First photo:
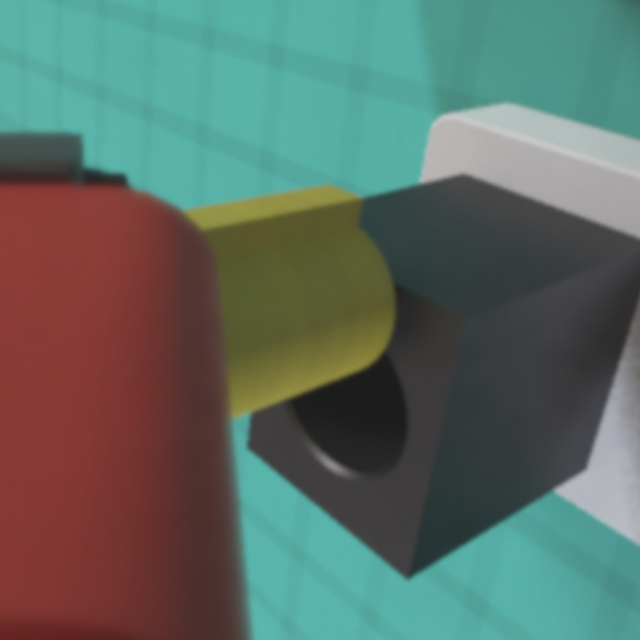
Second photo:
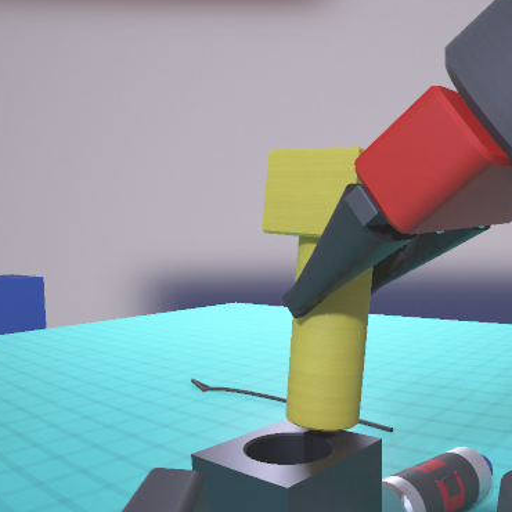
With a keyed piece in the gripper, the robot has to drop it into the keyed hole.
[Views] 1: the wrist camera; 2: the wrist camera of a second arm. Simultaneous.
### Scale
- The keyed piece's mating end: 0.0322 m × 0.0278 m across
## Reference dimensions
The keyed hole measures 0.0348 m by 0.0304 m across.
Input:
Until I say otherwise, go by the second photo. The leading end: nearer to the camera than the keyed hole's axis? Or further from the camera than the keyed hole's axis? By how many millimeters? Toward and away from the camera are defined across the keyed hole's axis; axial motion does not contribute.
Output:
17.5 mm further

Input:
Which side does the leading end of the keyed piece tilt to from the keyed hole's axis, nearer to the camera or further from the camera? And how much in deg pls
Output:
0.6° nearer

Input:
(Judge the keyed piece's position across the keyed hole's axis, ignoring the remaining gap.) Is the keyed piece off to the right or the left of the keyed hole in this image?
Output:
The right

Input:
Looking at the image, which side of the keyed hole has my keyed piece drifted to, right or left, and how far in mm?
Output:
Right, 12.4 mm

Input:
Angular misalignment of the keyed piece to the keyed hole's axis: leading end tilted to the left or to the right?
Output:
Left

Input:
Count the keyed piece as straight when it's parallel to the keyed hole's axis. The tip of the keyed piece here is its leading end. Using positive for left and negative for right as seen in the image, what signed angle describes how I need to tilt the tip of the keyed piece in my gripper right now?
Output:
-5.4°
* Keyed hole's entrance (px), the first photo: [337, 394]
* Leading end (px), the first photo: [330, 291]
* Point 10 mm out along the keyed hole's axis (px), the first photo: [297, 410]
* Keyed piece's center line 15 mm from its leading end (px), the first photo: [269, 309]
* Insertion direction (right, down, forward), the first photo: [0.81, -0.20, 0.56]
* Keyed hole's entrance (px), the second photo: [288, 447]
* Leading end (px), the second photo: [322, 420]
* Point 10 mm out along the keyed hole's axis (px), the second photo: [287, 420]
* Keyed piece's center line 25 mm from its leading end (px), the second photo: [327, 355]
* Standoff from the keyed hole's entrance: 4.2 mm
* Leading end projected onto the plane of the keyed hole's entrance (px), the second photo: [322, 430]
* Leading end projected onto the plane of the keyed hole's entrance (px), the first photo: [347, 286]

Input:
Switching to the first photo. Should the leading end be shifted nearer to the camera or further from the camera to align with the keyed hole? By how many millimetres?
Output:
12.9 mm further

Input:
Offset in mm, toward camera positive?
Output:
12.9 mm
